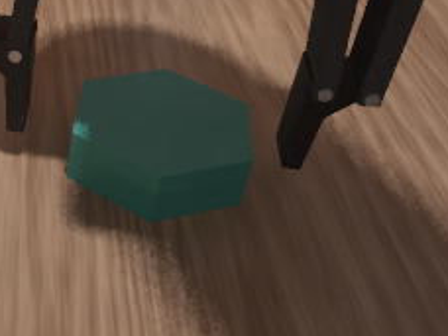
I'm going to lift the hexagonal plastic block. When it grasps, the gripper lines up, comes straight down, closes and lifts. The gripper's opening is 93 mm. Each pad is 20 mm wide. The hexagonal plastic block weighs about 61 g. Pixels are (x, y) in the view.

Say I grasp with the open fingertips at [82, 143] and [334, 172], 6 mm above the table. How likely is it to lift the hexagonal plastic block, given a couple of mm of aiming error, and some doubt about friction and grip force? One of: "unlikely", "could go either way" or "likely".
unlikely
